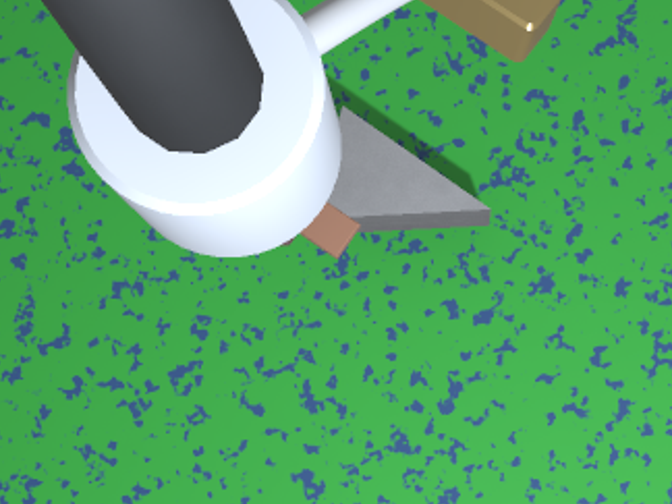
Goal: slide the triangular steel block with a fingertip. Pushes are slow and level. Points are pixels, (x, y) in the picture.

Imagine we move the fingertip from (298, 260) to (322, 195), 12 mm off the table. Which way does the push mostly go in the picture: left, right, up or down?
up

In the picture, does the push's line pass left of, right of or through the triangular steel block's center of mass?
Left of it

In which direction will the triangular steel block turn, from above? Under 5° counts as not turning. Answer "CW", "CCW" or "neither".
CW
